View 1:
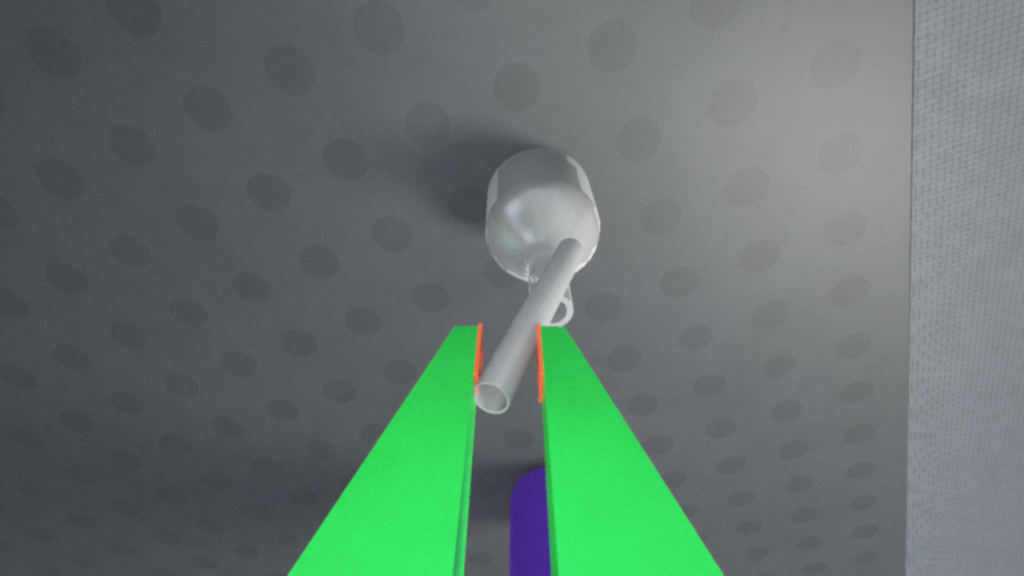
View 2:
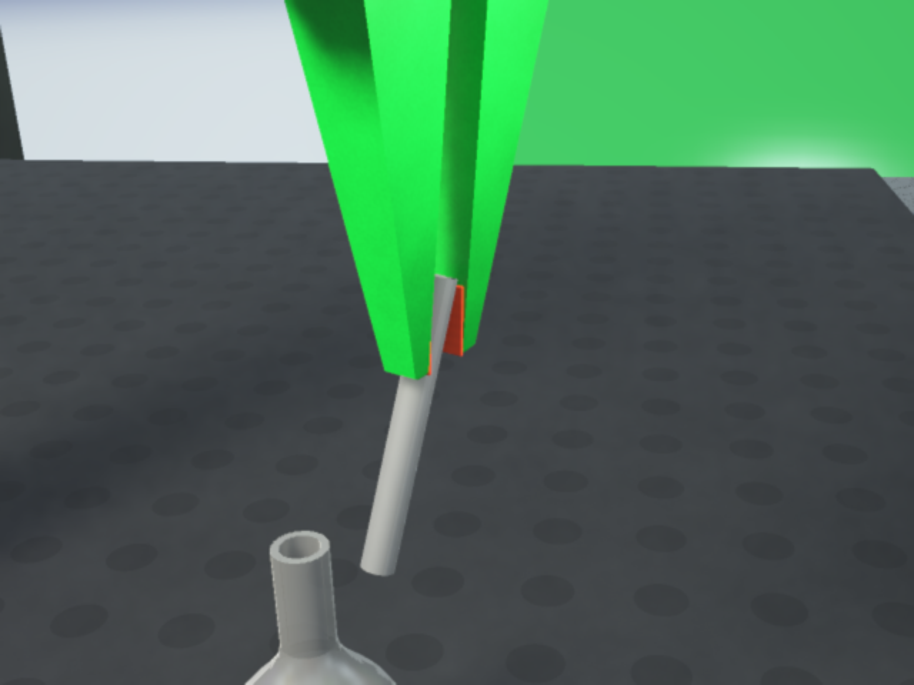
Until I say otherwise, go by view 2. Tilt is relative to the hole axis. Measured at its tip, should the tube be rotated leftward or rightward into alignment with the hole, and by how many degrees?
Rightward, 16°
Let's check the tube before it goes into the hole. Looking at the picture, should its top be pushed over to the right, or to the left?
Left
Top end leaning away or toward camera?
away
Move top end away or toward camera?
toward
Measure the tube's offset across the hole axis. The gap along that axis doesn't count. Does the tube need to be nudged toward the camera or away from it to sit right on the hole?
Away from it
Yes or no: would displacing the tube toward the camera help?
No
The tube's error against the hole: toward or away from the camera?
Toward
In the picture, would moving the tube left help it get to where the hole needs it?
Yes
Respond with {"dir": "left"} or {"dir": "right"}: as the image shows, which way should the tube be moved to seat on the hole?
{"dir": "left"}
